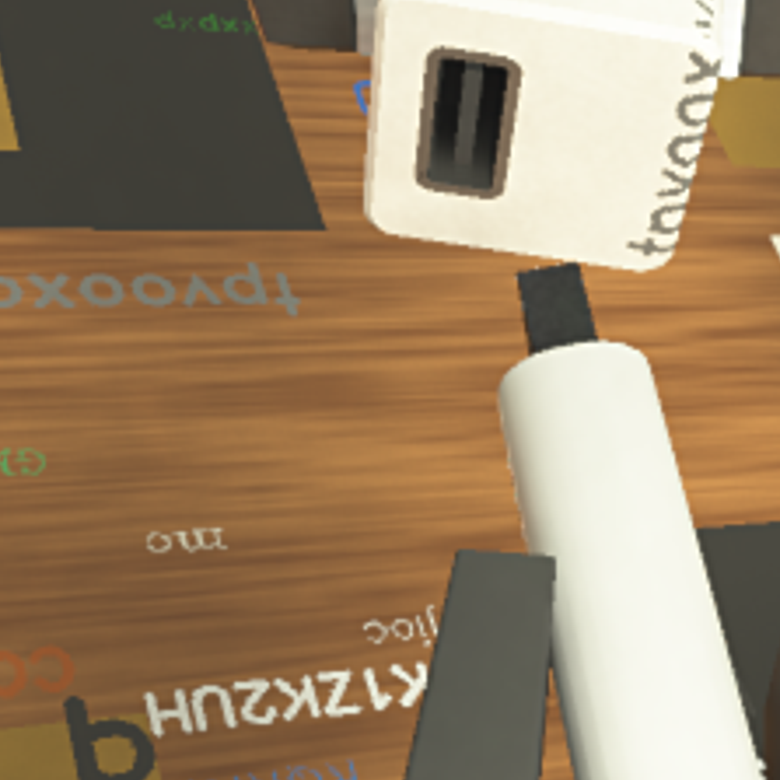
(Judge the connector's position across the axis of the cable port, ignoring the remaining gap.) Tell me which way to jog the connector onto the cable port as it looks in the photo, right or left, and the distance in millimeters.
Left, 8 millimeters

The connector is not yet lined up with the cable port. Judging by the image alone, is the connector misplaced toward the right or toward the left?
Toward the right

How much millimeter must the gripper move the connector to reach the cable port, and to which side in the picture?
8 mm to the left

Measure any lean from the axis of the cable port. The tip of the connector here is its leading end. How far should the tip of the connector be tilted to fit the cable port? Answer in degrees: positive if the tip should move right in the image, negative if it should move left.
+14°

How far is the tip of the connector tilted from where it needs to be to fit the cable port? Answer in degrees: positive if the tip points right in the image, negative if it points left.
-14°

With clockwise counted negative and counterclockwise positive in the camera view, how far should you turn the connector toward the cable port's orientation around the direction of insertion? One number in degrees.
-13°

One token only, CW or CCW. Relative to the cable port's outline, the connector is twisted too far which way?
CCW

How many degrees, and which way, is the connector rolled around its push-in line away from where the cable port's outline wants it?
13° counterclockwise.

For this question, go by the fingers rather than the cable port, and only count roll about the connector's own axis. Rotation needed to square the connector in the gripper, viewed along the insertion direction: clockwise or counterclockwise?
Clockwise

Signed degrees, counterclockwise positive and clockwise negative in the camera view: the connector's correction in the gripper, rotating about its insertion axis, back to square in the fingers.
-7°

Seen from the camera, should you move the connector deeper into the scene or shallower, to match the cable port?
Shallower
